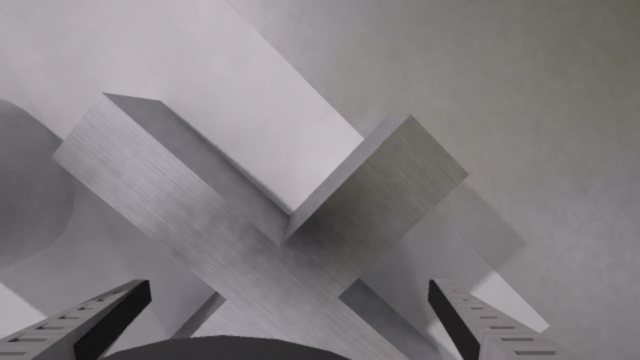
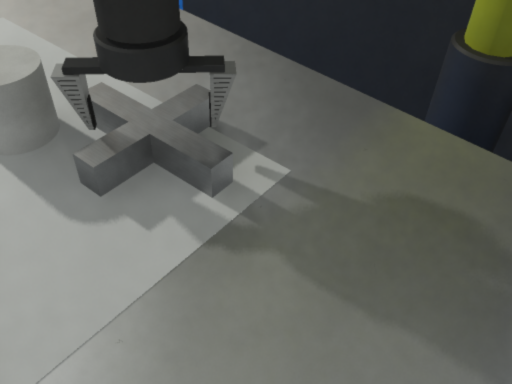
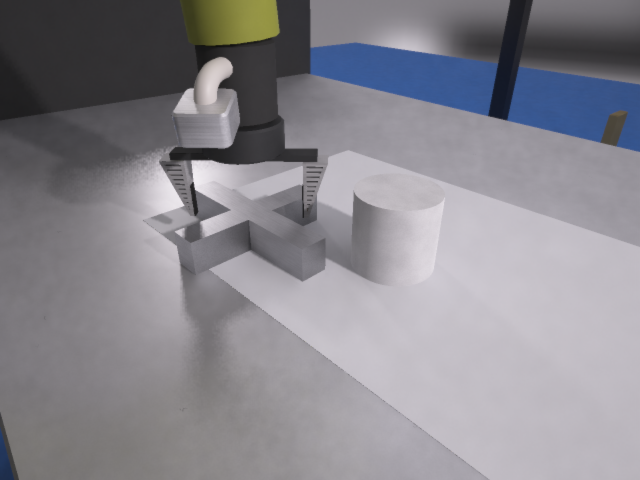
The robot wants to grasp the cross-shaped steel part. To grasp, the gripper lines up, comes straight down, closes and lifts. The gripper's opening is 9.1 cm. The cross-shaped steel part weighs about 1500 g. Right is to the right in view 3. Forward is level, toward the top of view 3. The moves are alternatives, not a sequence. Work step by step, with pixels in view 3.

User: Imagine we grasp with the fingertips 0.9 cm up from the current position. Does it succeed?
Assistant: Open fingertips: [195, 204] and [302, 206]
Their height above the table: 3.4 cm
Way in: clear.
Between the pads: nothing. They close 0.5 cm short of it.
Answer: No.

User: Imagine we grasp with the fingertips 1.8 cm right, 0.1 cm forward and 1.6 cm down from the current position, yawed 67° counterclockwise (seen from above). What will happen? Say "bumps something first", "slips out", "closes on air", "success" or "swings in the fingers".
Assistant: Open fingertips: [243, 255] and [295, 209]
Their height above the table: 0.9 cm
Way in: a finger hits the cross-shaped steel part at [292, 189].
Answer: bumps something first

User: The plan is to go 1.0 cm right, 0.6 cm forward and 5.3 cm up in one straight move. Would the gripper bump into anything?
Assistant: Path of the gripper's tip: [249, 215] to [258, 153]
Height above the table: 2.4 cm to 7.7 cm
Nothing is in the way.
Answer: No
